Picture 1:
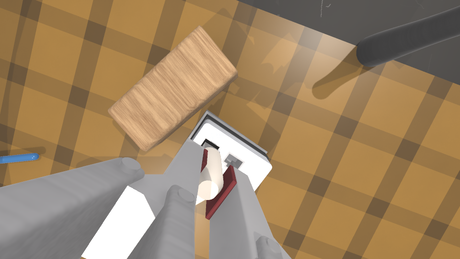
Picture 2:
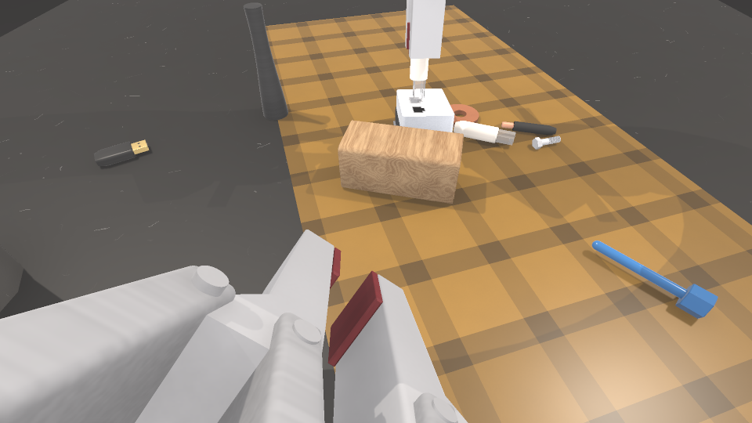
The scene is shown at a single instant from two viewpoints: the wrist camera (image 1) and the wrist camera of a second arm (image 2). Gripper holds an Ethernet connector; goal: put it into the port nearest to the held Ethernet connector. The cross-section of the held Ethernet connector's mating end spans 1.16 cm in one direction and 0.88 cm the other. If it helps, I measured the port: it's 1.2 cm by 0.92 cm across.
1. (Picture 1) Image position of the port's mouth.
(210, 146)

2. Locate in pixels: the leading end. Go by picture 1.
(209, 150)

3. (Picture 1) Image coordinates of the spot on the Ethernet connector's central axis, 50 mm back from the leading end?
(207, 185)

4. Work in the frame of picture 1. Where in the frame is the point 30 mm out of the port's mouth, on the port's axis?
(209, 162)

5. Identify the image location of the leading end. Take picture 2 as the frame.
(417, 97)

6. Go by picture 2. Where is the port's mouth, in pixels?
(417, 109)

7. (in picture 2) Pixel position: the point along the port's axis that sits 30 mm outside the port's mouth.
(419, 73)

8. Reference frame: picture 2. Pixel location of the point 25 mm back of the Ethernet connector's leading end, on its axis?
(419, 65)

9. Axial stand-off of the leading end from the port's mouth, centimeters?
1.10 cm

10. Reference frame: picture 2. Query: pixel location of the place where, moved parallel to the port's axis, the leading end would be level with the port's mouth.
(416, 109)

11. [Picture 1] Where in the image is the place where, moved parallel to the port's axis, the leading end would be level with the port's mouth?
(210, 145)

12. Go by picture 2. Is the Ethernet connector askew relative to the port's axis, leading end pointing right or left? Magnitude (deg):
0°

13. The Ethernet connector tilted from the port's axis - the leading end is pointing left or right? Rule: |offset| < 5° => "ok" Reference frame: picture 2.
ok

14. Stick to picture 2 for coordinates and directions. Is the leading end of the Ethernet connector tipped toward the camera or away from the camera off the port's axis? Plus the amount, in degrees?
0°
